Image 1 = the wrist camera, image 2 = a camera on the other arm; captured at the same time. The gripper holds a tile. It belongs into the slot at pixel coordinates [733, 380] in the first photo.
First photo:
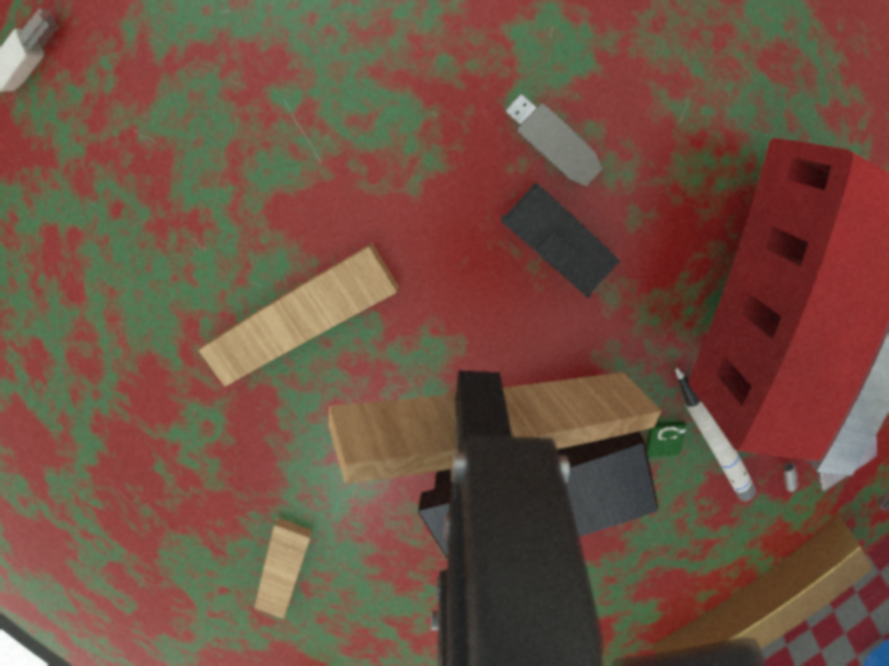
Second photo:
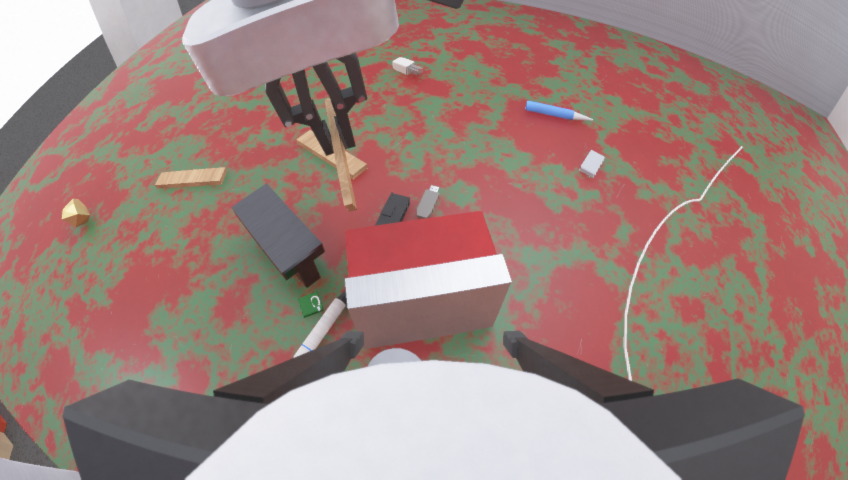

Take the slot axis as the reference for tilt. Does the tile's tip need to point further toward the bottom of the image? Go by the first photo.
Yes
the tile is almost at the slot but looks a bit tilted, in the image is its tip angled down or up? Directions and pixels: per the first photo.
its tip is angled up.
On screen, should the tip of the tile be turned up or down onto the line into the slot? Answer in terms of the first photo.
down
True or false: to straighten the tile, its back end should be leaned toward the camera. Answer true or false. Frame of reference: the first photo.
false
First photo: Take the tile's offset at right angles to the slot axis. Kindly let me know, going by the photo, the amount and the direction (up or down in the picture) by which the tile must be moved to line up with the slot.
Up, 10.9 mm
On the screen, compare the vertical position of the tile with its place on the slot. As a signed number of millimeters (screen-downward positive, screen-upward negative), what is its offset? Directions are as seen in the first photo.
+10.9 mm
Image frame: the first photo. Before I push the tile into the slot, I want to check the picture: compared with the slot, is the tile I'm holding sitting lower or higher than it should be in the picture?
lower
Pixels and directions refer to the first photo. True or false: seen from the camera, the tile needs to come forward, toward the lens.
True
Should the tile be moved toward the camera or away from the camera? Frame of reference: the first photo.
toward the camera
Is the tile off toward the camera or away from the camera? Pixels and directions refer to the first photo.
away from the camera
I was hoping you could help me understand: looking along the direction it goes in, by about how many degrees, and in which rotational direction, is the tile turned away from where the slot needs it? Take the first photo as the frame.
5.7° clockwise
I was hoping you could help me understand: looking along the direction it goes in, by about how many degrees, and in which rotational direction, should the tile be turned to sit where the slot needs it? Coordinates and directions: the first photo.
5.7° counterclockwise
